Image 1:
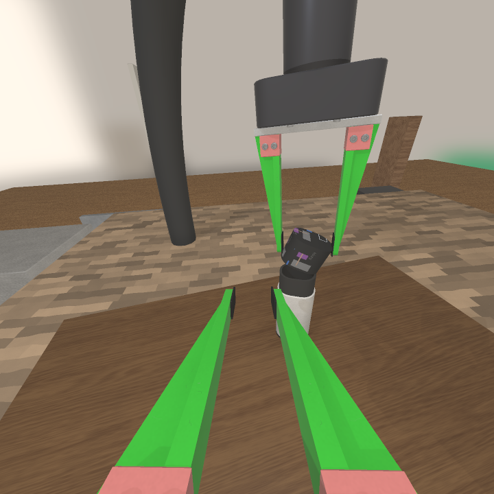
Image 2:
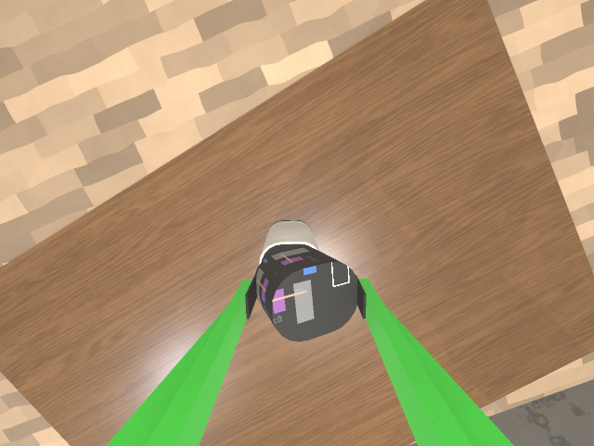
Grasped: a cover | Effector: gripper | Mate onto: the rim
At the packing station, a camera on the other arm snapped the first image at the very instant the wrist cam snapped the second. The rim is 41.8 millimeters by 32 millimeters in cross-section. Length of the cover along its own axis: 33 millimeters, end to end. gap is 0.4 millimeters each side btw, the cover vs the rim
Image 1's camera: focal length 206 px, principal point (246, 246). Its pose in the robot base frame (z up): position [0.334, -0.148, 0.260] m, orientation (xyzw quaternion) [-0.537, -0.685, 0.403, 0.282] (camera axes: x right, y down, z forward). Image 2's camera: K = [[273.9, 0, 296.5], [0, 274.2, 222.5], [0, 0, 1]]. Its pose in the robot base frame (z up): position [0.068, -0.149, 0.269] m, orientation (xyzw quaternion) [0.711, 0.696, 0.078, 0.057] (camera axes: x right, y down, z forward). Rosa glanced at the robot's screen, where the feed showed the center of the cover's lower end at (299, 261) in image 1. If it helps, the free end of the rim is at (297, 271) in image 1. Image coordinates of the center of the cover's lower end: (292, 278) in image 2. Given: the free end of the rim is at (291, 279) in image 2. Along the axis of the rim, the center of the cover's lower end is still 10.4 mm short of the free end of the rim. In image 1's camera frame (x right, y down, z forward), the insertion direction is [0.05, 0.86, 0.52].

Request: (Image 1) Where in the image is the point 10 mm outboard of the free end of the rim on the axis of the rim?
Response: (298, 264)
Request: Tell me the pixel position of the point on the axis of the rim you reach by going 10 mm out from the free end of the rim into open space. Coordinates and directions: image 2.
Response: (291, 286)
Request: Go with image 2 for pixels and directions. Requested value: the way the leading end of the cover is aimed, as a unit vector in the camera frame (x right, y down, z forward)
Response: [-0.38, -0.14, 0.91]
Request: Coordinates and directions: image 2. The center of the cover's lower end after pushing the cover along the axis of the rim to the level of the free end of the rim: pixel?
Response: (292, 271)
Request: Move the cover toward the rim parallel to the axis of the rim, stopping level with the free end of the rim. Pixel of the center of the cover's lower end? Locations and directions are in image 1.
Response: (298, 269)
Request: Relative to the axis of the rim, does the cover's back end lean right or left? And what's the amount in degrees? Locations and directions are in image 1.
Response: Right, 21°
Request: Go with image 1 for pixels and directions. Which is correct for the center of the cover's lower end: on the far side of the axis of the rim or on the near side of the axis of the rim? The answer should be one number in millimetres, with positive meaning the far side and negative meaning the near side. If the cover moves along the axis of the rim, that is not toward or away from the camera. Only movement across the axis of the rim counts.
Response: 4.9
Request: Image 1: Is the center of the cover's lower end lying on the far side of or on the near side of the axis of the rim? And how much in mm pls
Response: Far side, 4.9 mm
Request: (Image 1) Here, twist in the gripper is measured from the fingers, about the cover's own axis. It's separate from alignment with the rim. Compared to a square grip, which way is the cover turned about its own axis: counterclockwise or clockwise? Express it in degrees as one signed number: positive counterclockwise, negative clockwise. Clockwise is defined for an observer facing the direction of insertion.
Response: 5
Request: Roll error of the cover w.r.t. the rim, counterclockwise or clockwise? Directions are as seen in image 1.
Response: Counterclockwise
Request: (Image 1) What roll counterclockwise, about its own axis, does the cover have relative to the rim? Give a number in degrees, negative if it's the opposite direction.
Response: 4
